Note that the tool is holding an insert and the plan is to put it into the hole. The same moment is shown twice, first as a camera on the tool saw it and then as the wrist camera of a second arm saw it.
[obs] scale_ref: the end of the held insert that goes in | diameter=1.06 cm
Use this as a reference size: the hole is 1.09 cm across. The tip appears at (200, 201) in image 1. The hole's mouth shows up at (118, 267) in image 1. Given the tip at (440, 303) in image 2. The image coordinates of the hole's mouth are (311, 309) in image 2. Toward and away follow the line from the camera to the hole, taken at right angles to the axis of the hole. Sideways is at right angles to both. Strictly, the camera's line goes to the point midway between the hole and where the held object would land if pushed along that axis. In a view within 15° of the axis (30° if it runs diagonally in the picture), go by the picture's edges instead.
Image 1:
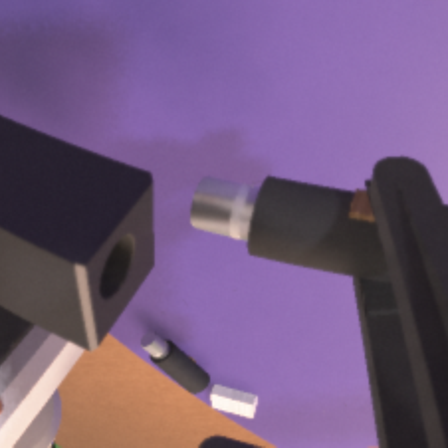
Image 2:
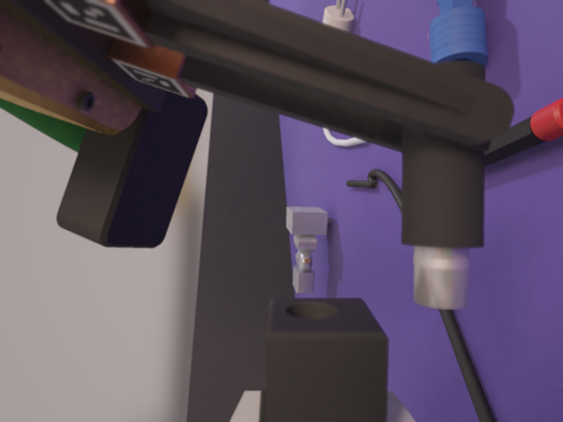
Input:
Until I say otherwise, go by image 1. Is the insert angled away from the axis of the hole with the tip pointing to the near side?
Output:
no
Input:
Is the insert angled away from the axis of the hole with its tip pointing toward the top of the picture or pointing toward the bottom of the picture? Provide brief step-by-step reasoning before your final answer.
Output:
Tip at (200, 201)
30 mm back along its center line: (356, 234)
If it were straight, that would be at (354, 243)
The difference has a component of 8.9 px toward the top of the picture
At about 5.36 px/mm, that's 8.9 / 5.36 = 1.7 mm
Its tail end leans asin(1.7 / 30) = 3° that way, so its tip points toward the bottom of the picture
=> down
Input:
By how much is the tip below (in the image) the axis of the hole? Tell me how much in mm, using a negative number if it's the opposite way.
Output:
-15.9
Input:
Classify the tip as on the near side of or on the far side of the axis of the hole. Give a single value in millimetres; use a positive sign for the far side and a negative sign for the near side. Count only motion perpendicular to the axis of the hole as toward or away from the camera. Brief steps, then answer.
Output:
Image 1: tip at (200, 201), hole at (118, 267)
Image 2: tip at (440, 303), hole at (311, 309)
Let g be the gap along the axis, d the offset away from image 1's camera, and s the offset downward in image 1
s ≈ -15.9 mm
In image 1 it looks 9.8 mm out along the axis: 0.94 g + 0.34 d + 0.03 s = 9.8
In image 2 it looks 26.3 mm across the axis (right is positive): 0.71 d - 0.71 s = 26.3
Solving: g = 3.3 mm, d = 21.1 mm
=> 21.1
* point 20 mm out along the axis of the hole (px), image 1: (240, 311)
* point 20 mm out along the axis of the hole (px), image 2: (311, 218)
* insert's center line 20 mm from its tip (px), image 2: (441, 205)
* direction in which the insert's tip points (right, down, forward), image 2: [-0.01, 1.00, 0.01]
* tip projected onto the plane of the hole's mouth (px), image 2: (440, 318)
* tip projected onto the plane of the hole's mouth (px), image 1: (185, 196)
